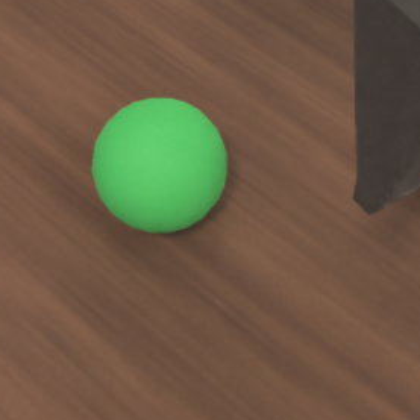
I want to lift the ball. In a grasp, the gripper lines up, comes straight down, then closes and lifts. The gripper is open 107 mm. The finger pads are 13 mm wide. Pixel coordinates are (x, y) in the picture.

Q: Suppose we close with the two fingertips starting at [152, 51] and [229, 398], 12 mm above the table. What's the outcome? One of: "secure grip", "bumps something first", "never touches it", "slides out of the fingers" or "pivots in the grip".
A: secure grip
